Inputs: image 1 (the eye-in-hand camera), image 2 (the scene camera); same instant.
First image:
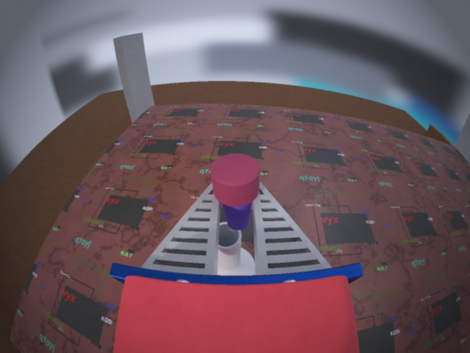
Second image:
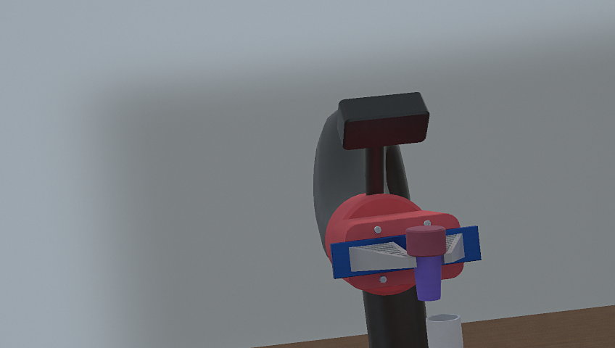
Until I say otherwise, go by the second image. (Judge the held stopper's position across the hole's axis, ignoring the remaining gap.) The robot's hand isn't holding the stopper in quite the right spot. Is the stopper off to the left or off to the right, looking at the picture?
It's off to the left.

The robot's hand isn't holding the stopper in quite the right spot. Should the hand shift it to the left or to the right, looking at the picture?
It should shift it to the right.

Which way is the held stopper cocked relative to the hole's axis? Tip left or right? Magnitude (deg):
left, 3°

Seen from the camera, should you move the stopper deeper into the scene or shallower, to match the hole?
Deeper
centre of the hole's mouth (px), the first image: (225, 234)
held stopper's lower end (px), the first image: (237, 221)
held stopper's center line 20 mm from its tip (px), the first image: (236, 199)
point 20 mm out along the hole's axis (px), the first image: (224, 218)
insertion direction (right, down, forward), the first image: [0.00, 0.72, 0.69]
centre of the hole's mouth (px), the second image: (442, 317)
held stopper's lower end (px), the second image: (429, 298)
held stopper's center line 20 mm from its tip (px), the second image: (427, 265)
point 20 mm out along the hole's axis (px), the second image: (439, 285)
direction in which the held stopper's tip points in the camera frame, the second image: [0.06, 1.00, 0.07]
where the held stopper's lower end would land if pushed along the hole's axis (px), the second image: (431, 320)
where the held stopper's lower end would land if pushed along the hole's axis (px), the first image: (237, 231)
